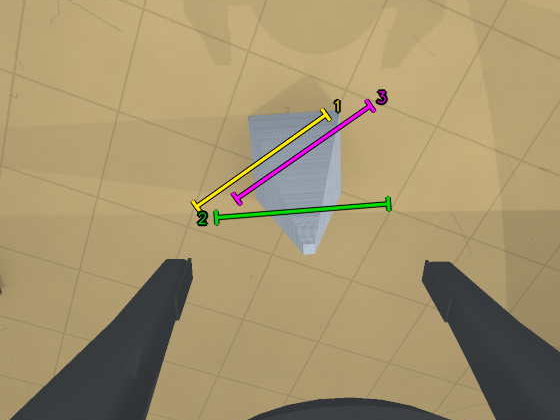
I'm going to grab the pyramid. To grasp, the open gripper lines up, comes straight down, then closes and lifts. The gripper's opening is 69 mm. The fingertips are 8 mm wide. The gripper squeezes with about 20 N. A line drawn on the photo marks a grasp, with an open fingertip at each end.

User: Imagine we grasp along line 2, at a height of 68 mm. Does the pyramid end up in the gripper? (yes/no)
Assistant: yes
